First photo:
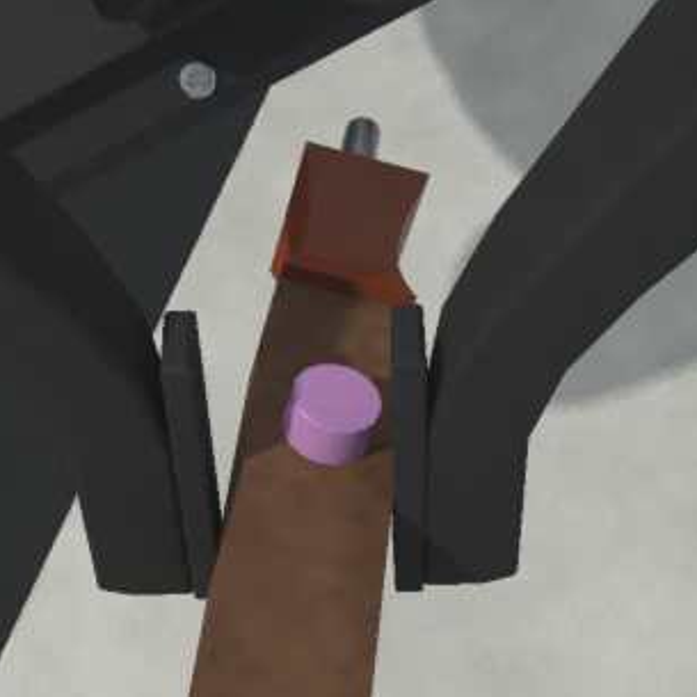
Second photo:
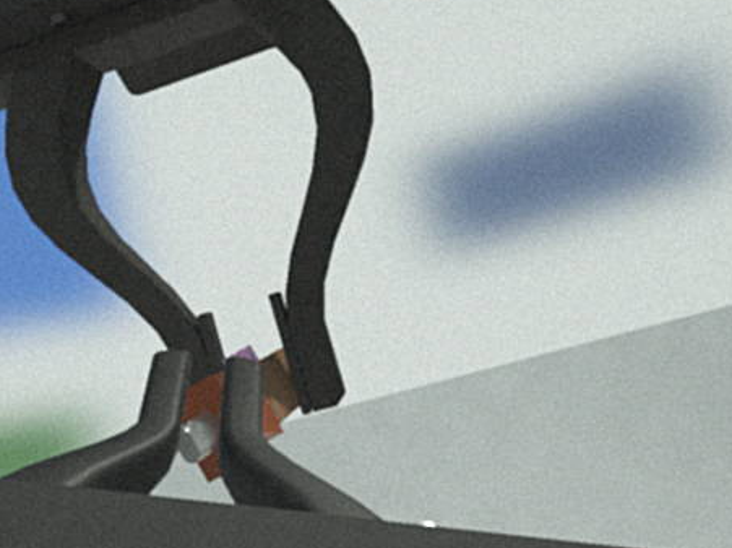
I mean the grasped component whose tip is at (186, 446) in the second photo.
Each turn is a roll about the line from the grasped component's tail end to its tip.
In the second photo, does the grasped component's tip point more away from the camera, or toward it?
toward
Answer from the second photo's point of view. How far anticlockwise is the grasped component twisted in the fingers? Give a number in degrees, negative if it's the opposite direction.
15
